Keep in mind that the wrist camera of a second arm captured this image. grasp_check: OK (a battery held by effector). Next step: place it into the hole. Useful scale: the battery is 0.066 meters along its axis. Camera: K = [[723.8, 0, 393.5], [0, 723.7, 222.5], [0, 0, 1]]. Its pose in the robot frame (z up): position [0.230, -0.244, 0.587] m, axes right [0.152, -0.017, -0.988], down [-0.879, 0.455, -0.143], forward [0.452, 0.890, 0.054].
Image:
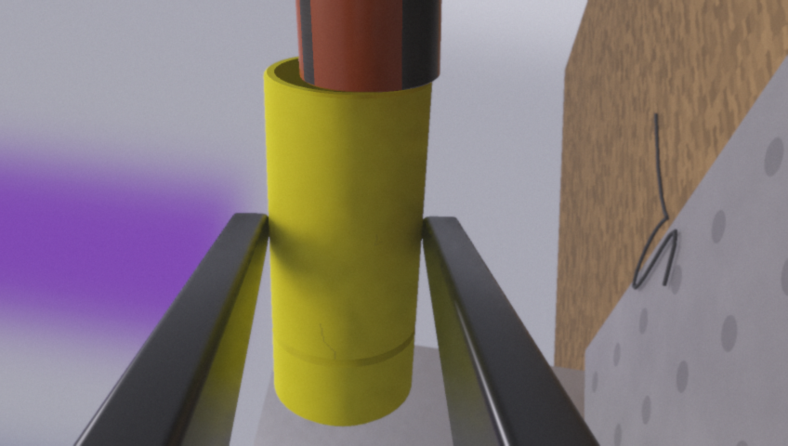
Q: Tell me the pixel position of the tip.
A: (370, 75)

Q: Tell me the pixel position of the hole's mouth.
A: (348, 72)

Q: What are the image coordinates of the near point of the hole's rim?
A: (347, 92)

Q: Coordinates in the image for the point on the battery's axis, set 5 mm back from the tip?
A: (369, 36)

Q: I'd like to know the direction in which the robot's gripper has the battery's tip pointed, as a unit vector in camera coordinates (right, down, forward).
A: [0.00, 0.90, 0.44]

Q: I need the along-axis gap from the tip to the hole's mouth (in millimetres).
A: 1.4 mm

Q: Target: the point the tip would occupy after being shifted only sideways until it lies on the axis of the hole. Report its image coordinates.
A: (349, 61)

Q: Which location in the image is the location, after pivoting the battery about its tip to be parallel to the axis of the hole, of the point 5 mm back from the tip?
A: (371, 36)

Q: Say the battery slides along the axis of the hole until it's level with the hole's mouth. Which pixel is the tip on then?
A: (369, 86)

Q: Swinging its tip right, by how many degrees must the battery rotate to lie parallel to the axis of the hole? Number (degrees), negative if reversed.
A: -3

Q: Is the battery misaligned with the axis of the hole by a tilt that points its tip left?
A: no

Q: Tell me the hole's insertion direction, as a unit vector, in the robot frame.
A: [-0.60, 0.80, -0.06]

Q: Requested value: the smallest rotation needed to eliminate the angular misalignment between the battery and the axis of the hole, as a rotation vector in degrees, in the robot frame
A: [2, 2, 0]

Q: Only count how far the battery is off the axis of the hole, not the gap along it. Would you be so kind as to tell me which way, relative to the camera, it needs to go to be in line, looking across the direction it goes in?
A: Away from the camera

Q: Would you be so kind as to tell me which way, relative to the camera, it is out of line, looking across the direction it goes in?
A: Toward the camera

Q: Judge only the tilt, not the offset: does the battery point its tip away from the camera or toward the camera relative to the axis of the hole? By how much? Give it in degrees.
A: 0°

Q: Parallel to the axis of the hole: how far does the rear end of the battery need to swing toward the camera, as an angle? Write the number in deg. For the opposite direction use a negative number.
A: 0

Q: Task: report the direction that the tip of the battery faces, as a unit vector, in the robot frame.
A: [-0.59, 0.80, -0.11]

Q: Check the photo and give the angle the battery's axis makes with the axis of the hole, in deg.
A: 3°
